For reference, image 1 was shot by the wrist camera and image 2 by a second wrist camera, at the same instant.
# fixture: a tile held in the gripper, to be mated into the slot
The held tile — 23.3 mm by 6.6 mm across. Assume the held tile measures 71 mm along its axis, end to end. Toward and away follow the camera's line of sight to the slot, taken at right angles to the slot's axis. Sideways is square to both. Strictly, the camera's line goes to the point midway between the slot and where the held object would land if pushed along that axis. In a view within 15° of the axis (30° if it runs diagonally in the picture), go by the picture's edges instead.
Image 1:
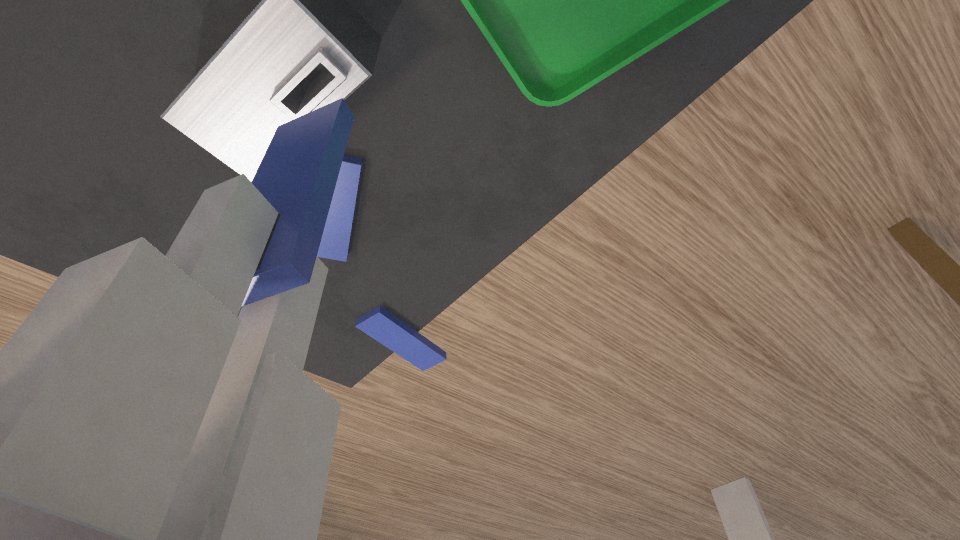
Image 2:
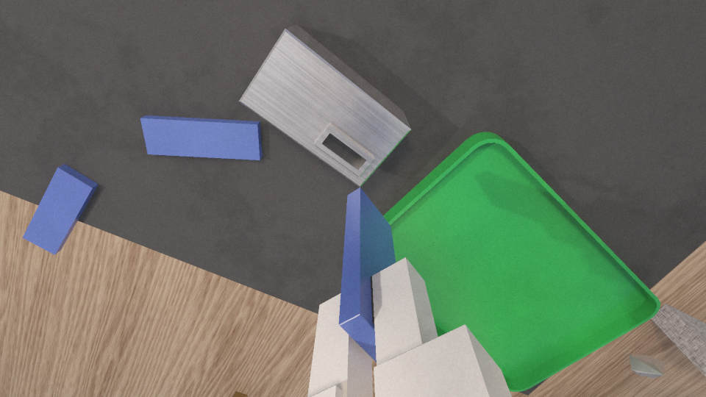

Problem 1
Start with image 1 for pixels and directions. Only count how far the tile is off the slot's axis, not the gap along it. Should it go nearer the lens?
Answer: No
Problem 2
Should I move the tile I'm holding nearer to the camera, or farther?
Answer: I should move it farther.
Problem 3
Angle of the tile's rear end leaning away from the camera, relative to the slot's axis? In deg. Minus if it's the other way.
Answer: 0
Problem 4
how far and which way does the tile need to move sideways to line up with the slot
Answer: 6.4 mm left
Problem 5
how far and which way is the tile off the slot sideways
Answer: 6.4 mm right
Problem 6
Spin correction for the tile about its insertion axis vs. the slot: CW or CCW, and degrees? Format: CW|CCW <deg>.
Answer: CCW 16
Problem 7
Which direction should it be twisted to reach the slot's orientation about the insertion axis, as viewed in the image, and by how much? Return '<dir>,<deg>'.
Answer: counterclockwise,16
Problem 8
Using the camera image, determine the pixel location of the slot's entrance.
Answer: (307, 89)
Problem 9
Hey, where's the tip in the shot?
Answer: (316, 121)
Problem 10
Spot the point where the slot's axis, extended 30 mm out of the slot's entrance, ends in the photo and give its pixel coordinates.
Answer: (289, 128)
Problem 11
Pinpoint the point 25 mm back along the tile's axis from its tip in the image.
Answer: (299, 166)
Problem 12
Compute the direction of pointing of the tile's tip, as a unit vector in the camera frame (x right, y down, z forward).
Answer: [-0.04, -0.70, 0.72]
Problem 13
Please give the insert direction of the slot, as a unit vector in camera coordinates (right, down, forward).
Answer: [-0.04, -0.69, 0.72]
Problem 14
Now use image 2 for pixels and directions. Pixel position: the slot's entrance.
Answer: (344, 151)
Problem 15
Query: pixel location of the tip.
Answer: (369, 210)
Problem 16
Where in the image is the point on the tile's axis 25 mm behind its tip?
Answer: (371, 244)
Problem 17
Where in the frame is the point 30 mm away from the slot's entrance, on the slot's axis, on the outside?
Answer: (342, 175)
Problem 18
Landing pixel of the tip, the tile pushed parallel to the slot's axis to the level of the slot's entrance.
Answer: (367, 171)
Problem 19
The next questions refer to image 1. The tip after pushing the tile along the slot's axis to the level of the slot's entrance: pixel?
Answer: (338, 65)
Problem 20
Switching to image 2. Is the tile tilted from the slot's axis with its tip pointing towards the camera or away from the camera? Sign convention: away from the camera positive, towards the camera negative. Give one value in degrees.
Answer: 0
